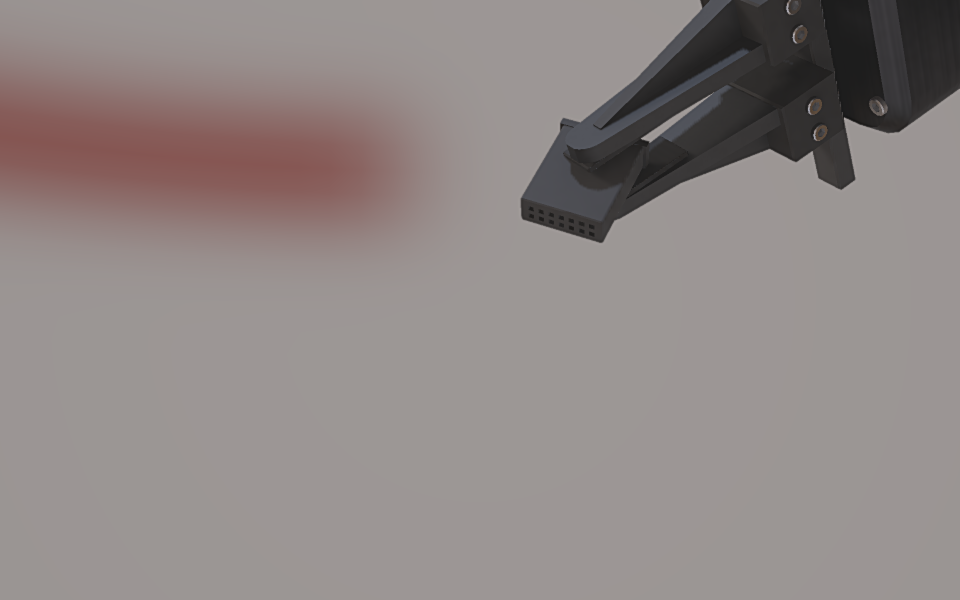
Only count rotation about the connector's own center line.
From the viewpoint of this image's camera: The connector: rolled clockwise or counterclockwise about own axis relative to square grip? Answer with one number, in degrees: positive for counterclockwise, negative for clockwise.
-18
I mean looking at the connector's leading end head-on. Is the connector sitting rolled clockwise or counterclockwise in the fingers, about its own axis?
clockwise
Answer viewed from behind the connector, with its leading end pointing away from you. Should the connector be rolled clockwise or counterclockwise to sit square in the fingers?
clockwise
